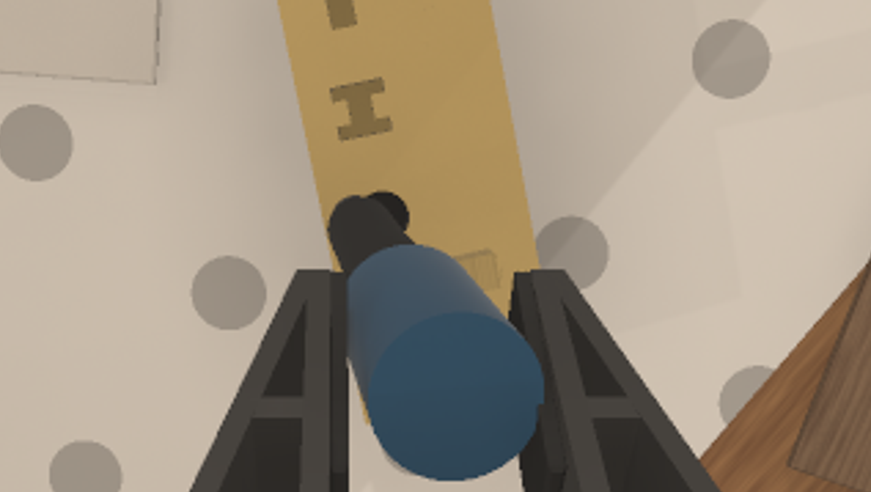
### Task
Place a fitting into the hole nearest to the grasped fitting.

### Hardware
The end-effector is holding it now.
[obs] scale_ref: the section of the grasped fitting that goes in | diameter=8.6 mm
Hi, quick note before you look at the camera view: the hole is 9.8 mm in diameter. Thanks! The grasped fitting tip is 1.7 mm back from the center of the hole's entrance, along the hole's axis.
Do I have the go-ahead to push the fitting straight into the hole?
Not yet. Swing the fitting's rear end 7° left and 6° up in the image, pivoting on its tip. Shift the fitting 5.2 mm right. Then guide it straight in.
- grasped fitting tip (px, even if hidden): [354, 218]
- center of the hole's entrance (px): [382, 217]
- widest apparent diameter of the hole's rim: 53 px
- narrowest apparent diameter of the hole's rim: 53 px
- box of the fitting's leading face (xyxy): [332, 196, 376, 239]
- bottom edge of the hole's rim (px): [382, 243]
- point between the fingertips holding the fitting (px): [427, 313]
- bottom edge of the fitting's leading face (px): [354, 240]
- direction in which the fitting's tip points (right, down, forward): [-0.10, -0.23, 0.97]
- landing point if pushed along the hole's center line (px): [354, 217]
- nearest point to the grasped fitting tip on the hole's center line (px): [382, 218]
